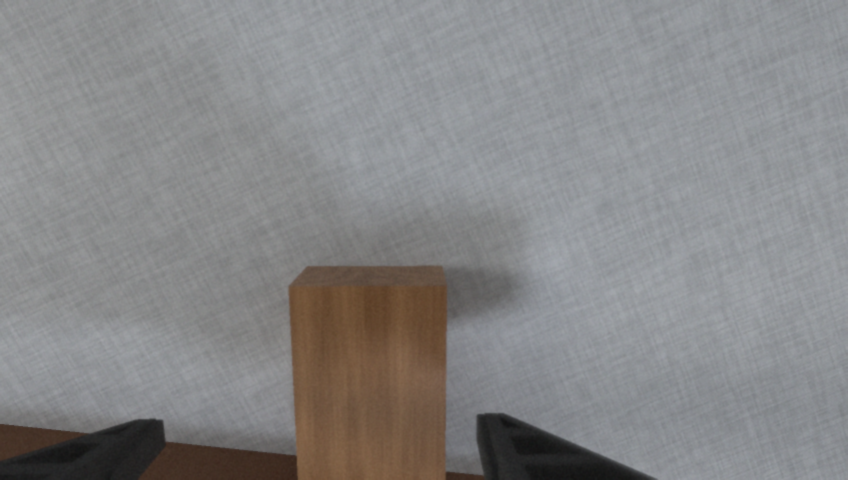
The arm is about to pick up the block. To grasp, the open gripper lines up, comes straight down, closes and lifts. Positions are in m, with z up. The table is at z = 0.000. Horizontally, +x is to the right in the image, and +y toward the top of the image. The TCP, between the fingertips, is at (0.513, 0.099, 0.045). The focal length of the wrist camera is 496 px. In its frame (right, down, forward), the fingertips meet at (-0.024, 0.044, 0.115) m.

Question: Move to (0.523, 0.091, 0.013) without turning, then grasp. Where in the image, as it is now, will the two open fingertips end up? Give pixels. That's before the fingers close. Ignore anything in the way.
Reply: (252, 397) and (493, 393)

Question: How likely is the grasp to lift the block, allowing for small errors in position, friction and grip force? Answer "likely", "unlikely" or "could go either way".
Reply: likely

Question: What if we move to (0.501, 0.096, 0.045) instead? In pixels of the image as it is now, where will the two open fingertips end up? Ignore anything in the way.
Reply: (113, 445) and (424, 439)

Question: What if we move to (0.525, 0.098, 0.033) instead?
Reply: (235, 410) and (515, 405)

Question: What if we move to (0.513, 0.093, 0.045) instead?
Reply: (168, 457) and (475, 451)
